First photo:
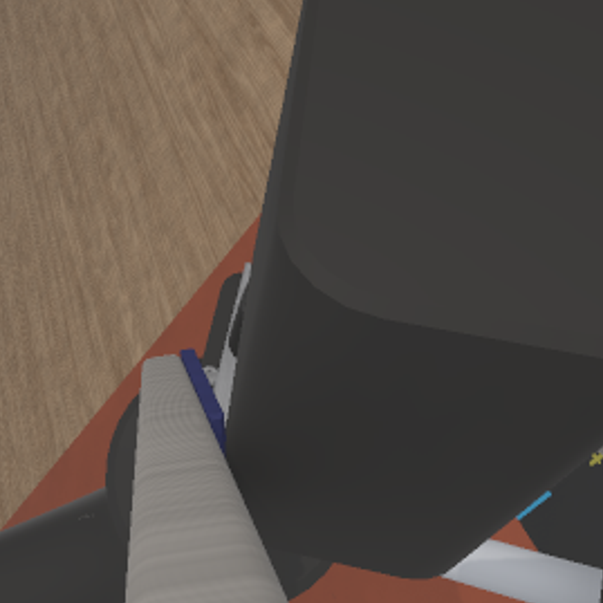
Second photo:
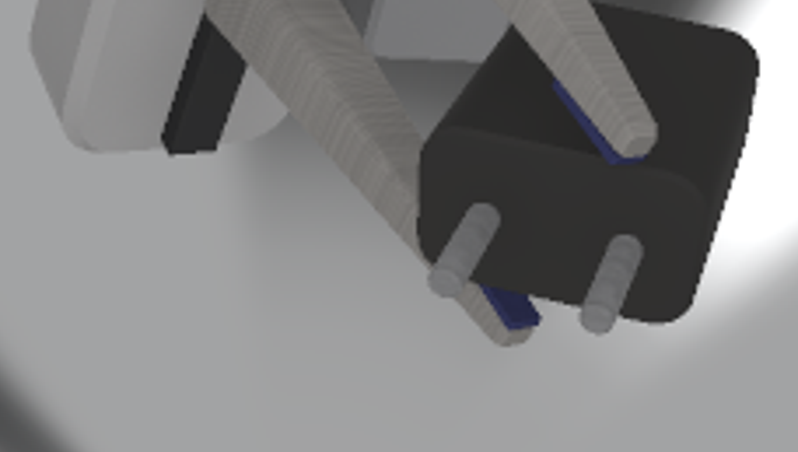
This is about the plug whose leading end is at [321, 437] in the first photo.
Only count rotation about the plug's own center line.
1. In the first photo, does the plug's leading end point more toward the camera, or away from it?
away
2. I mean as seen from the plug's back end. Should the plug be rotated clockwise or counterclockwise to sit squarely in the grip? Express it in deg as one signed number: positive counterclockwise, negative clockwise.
+21
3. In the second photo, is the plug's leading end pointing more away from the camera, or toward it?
toward
